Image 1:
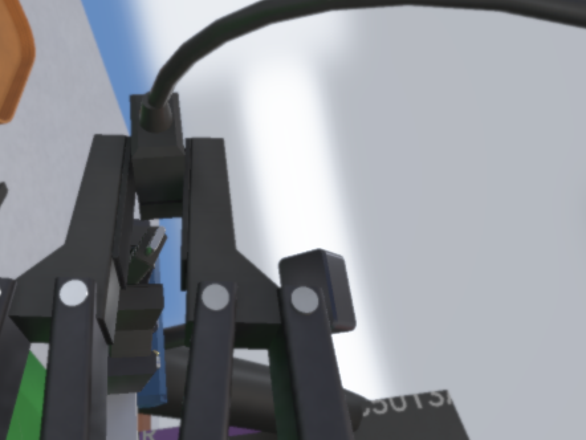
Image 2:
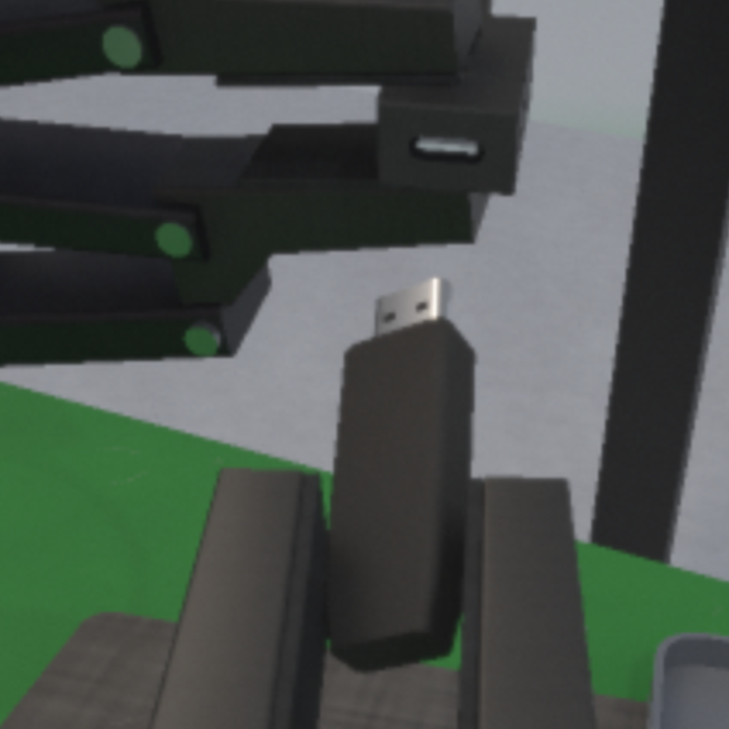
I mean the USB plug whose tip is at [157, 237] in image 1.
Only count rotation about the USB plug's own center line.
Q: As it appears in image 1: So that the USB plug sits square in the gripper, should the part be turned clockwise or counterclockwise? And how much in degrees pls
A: Counterclockwise, 28°
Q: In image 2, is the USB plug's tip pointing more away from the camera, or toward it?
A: Away
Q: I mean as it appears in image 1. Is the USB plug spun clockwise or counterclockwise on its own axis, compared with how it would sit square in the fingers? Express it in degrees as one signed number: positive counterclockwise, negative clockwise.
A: -28
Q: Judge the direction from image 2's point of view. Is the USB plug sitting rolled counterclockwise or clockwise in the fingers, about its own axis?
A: Counterclockwise
